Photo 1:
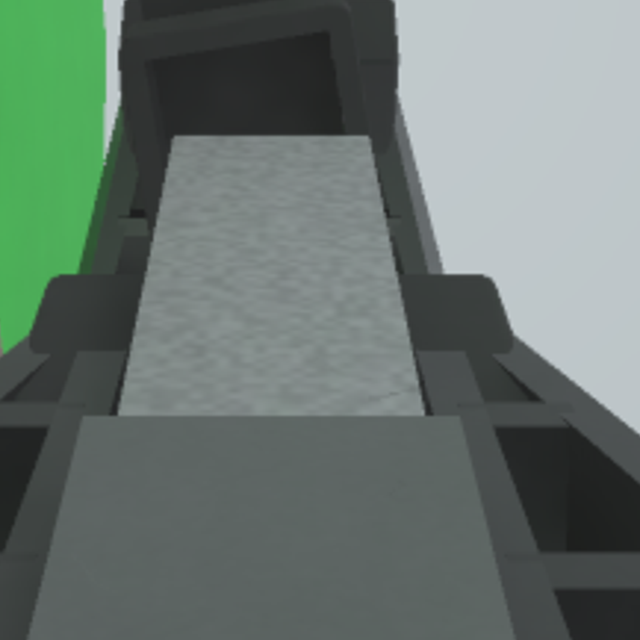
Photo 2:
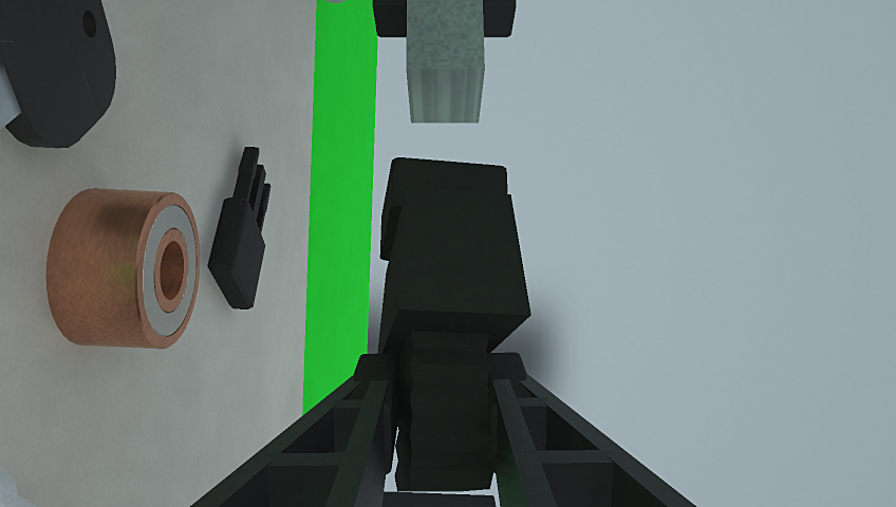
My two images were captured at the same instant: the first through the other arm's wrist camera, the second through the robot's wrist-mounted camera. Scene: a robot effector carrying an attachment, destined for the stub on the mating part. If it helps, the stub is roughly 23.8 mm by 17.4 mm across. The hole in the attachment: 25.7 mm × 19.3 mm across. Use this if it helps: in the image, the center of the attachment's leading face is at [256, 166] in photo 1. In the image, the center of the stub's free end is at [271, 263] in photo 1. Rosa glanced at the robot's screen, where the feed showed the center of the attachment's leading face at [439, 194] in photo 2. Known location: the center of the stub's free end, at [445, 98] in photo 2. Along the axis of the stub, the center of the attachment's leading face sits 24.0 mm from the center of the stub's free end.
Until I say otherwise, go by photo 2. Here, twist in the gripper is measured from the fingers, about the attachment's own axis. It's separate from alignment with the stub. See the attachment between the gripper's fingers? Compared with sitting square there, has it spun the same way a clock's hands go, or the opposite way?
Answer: It has spun the same way as a clock's hands, by 9°.
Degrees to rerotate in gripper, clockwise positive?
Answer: -9°
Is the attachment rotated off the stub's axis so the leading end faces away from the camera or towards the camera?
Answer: away
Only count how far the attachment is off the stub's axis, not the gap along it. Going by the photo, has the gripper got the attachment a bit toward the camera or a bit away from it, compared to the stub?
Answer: A bit away from the camera, 1.9 mm.
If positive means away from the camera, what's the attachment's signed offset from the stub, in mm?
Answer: +1.9 mm
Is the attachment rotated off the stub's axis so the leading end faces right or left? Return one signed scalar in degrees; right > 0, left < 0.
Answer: 0
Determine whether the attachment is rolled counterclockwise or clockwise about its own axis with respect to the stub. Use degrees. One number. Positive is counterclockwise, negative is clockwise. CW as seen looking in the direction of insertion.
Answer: -9
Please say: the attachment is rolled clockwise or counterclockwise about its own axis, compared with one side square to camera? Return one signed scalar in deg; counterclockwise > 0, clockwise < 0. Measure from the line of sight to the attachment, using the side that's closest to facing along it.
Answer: -9
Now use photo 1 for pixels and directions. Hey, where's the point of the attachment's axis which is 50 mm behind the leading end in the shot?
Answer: [258, 81]
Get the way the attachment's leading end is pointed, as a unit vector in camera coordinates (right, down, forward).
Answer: [0.00, 0.10, -0.99]
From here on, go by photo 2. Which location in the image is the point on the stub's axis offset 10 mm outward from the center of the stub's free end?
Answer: [445, 135]
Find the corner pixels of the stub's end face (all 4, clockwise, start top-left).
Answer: [406, 69], [484, 69], [478, 122], [410, 123]
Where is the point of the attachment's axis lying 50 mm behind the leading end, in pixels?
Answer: [439, 416]
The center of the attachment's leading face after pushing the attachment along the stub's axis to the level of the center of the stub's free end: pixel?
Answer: [438, 102]
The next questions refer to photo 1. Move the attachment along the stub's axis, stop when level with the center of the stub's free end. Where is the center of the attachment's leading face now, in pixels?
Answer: [254, 242]
